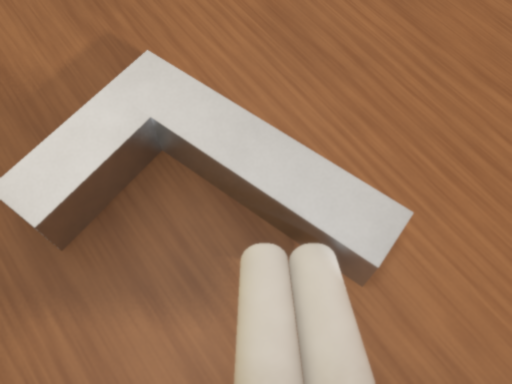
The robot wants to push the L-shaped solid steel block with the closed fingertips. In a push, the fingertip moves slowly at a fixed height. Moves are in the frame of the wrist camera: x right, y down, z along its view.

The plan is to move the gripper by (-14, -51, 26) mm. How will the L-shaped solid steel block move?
It slides, and turns counterclockwise by about 40° (seen from above).

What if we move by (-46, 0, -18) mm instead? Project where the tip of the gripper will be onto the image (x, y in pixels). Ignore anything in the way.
(112, 272)

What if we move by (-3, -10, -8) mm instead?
(277, 231)

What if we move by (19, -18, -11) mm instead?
(360, 199)
